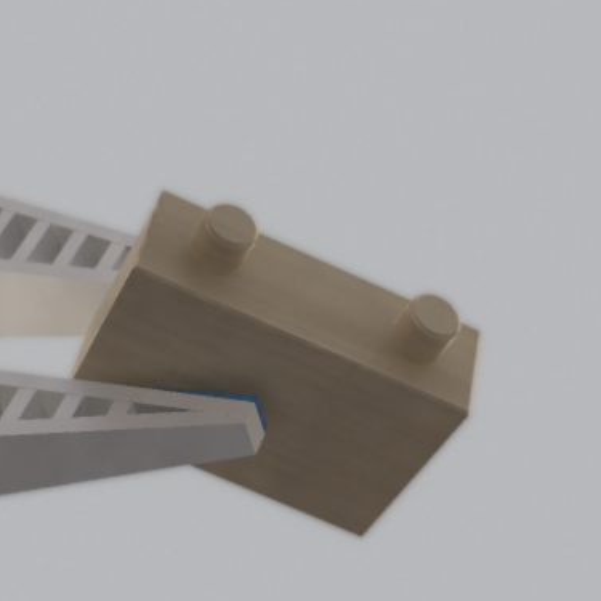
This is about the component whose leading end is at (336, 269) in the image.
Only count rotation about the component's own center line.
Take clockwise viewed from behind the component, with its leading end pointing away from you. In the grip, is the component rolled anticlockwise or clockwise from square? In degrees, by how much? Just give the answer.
clockwise, 8°

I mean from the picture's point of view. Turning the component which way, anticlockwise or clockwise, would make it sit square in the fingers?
clockwise
